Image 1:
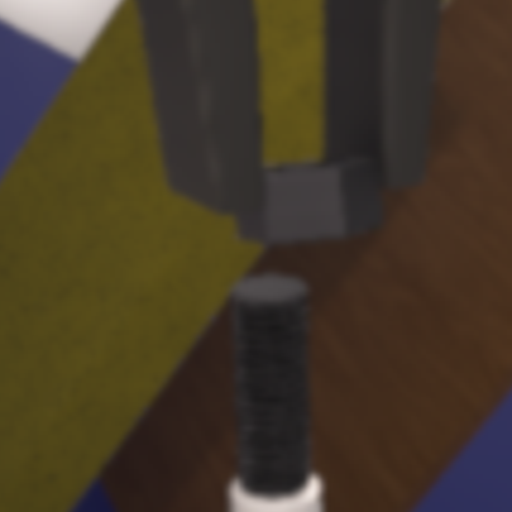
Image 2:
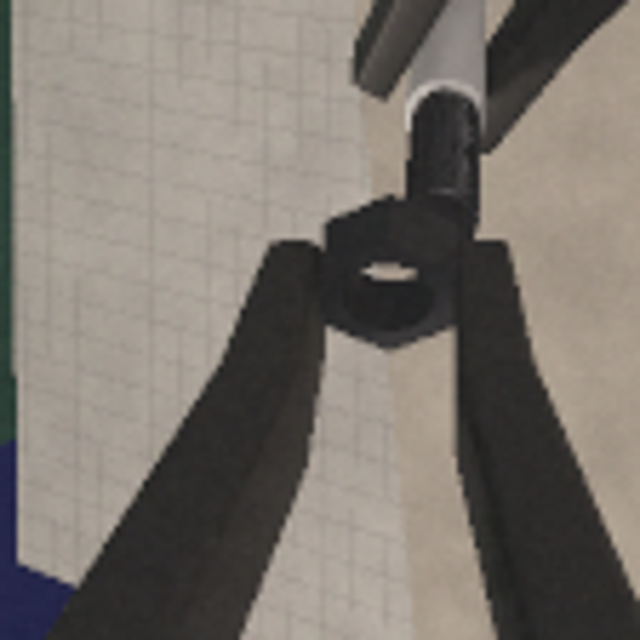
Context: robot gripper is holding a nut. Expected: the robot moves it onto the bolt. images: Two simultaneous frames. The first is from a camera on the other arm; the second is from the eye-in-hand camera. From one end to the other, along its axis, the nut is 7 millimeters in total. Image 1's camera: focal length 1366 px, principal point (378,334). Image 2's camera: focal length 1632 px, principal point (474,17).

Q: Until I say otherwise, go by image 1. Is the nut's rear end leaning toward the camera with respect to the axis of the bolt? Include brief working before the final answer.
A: If it were straight, the nut would be seen about 73° from end-on
It's seen about 83° from end-on
Its rear end leans 83 - 73 = 10° away from the camera, so its leading end points toward the camera
So: no
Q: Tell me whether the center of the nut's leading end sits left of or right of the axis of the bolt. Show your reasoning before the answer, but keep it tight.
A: Leading end at (311,233), bolt at (269,287)
Gap along the axis ≈ 5.0 mm
Pushed straight on, it lands at (311,281)
Its miss has a component of 42.6 px right
Scale that way ≈ 9.93 px/mm
Offset = 42.6 / 9.93 = 4.3 mm
So: right
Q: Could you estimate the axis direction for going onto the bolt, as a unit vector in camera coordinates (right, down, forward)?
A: [0.00, 0.93, 0.36]
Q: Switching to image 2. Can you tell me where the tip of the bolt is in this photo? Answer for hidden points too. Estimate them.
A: (440,224)
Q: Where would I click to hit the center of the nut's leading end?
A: (391,248)
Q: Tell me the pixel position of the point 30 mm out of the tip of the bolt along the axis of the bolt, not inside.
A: (430,417)
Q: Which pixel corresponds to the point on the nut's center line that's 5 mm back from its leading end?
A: (389,285)
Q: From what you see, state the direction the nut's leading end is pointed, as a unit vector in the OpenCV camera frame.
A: [0.01, -0.59, 0.81]
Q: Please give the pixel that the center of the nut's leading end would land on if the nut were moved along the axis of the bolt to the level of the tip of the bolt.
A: (394,220)
